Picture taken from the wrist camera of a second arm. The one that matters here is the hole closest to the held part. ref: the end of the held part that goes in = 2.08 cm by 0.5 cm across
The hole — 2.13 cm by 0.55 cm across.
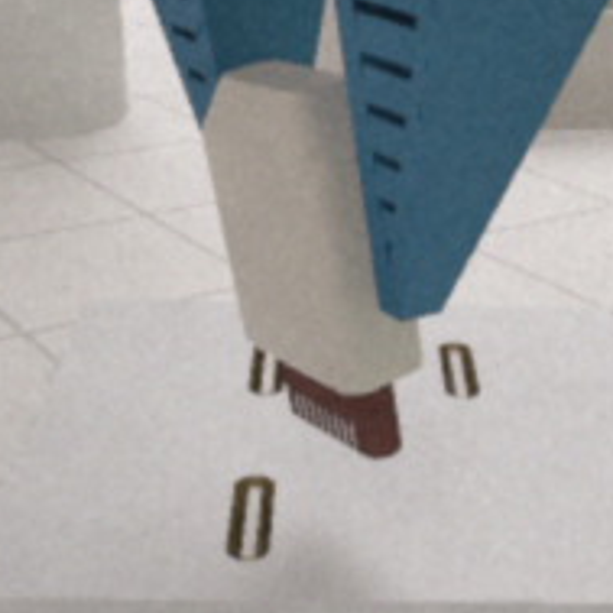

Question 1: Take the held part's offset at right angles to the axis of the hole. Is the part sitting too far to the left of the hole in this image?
No
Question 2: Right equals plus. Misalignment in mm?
12 mm
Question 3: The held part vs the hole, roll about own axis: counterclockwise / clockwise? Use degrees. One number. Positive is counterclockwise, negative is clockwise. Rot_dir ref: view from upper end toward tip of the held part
33
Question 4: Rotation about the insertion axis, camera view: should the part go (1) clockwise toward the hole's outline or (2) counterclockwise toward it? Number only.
1
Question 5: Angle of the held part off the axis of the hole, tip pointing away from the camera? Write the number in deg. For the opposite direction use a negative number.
0
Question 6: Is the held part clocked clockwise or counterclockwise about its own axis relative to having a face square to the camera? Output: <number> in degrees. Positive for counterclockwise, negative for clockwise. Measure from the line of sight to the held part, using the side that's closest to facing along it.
29
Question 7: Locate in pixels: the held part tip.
[345, 429]
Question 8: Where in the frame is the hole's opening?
[251, 515]
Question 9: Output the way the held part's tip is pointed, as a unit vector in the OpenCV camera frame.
[0.14, 0.81, 0.57]
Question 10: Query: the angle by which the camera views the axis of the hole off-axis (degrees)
59 degrees
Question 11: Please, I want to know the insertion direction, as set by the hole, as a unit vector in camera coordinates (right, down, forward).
[-0.03, 0.83, 0.56]
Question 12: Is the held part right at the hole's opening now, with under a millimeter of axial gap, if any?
No
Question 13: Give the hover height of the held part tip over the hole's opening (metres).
0.013 m
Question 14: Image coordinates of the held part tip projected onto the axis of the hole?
[248, 426]
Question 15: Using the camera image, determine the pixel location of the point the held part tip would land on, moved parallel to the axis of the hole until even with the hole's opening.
[343, 517]
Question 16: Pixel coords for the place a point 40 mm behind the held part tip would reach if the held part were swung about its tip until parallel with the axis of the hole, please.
[349, 83]
